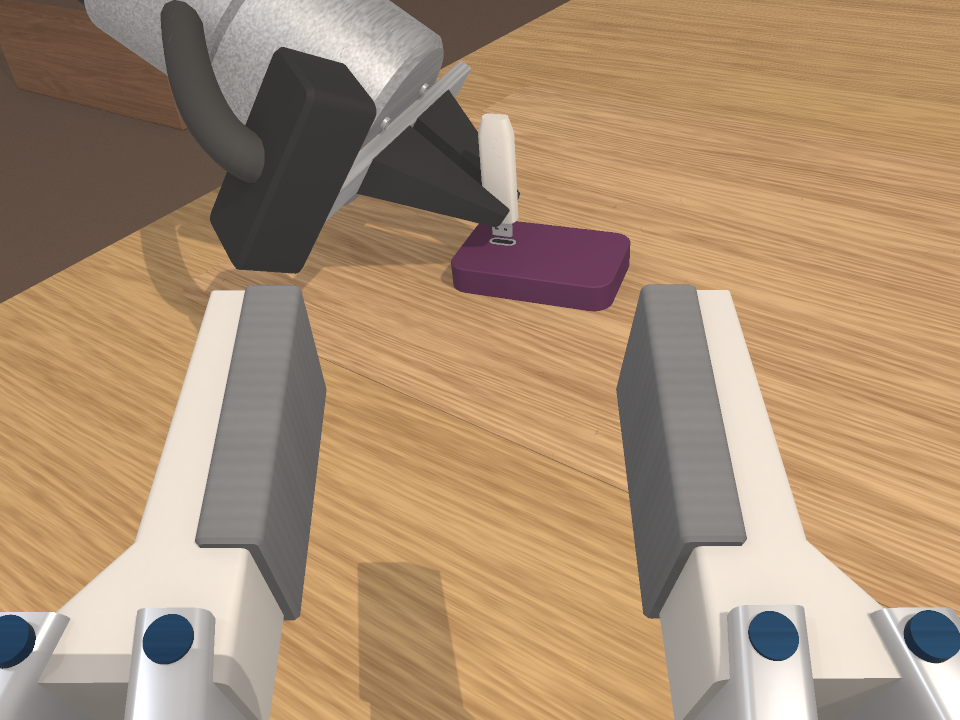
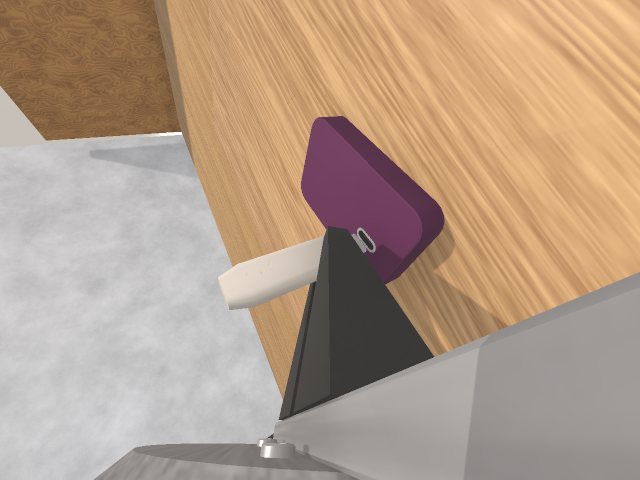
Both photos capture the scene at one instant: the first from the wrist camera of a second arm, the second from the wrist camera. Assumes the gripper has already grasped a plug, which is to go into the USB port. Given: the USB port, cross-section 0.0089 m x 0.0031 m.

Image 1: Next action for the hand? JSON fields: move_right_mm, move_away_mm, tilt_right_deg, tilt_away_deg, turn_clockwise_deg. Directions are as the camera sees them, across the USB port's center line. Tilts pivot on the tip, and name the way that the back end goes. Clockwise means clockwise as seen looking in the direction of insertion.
{"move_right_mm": -0.1, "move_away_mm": -0.3, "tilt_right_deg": 0, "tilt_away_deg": 0, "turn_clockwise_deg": 0}
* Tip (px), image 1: (502, 234)
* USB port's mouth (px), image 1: (502, 241)
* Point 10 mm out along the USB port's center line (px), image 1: (501, 218)
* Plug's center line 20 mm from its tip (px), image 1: (499, 188)
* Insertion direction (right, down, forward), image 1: [0.07, 0.79, 0.61]
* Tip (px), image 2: (359, 242)
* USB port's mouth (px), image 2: (365, 239)
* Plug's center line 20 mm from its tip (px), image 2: (312, 260)
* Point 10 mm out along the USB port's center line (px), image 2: (344, 248)
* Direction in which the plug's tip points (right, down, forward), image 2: [0.84, -0.28, 0.46]
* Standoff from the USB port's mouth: 3 mm
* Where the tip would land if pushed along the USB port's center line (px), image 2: (365, 240)
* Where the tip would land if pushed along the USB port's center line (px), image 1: (503, 241)
